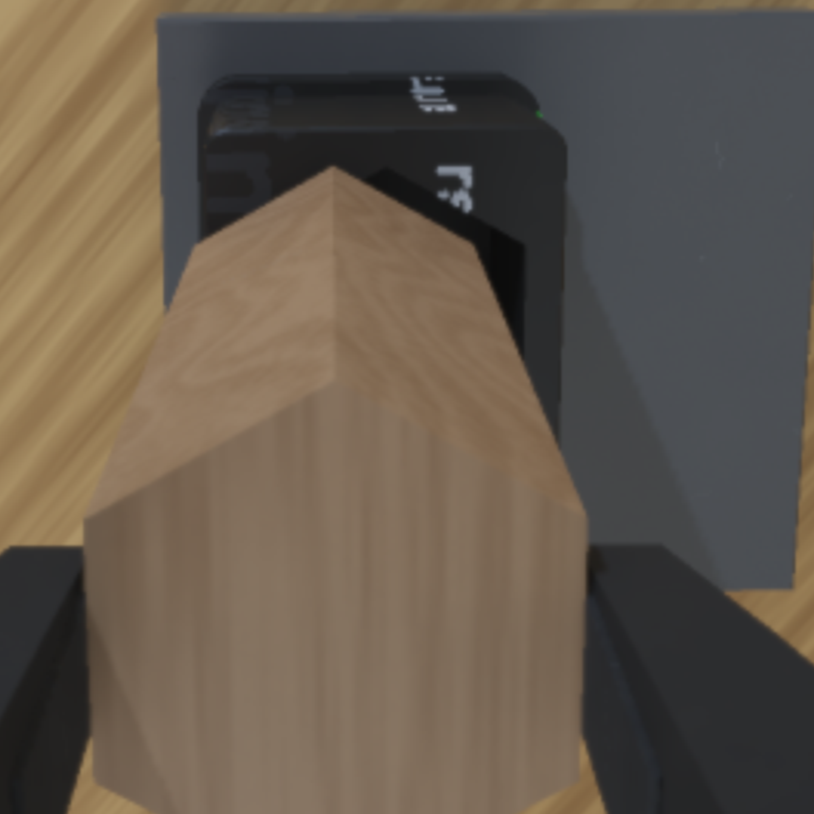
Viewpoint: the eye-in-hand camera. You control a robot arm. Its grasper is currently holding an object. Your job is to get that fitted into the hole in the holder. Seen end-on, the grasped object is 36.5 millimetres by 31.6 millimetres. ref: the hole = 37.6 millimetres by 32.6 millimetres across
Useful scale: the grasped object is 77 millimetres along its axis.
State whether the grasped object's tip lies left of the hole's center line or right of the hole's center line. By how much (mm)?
5.7 mm left

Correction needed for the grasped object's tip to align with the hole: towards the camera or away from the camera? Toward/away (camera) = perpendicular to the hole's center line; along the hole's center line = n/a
Away

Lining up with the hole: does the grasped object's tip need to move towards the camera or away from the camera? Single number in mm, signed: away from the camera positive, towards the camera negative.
+2.3

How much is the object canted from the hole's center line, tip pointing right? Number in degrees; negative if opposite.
+2
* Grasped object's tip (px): [334, 322]
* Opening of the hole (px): [385, 325]
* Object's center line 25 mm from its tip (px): [334, 392]
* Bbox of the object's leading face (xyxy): [195, 176, 472, 463]
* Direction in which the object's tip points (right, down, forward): [0.00, -0.20, 0.98]
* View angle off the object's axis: 16 degrees
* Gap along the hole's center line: 2.1 mm
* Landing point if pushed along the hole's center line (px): [333, 317]
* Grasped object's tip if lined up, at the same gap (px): [386, 330]
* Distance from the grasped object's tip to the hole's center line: 6.2 mm
